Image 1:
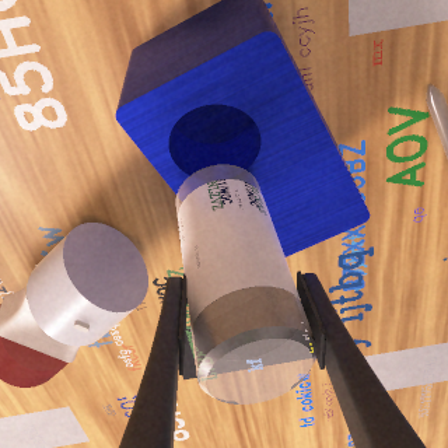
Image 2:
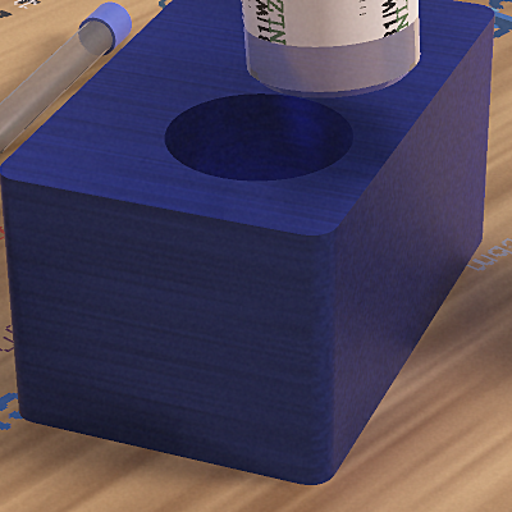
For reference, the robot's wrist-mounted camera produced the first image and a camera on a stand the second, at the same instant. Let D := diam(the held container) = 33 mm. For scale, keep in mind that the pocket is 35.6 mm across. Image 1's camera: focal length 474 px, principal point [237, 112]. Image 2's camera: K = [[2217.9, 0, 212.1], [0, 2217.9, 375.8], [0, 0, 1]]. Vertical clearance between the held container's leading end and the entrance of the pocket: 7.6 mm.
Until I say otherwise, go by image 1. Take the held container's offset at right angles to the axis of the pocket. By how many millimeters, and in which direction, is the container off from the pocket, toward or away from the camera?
19 mm away from the camera
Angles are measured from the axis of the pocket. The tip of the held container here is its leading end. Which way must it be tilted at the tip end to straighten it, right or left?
right
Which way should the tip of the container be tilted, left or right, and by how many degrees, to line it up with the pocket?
Right, 5.9 degrees
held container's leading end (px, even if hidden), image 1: [217, 195]
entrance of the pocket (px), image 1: [215, 144]
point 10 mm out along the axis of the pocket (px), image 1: [216, 159]
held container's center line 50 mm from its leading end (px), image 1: [243, 303]
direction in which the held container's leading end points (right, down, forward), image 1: [-0.19, -0.51, 0.84]
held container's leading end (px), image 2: [333, 69]
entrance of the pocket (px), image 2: [258, 135]
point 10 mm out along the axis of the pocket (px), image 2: [258, 87]
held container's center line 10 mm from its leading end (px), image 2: [330, 19]
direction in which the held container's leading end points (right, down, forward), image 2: [0.08, 0.87, 0.48]
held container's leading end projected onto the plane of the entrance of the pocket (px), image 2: [333, 105]
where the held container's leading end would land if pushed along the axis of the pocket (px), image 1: [216, 182]
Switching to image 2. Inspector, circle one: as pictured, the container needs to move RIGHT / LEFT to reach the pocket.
Left
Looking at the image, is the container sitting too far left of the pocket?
No
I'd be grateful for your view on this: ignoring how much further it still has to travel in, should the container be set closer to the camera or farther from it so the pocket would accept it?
closer
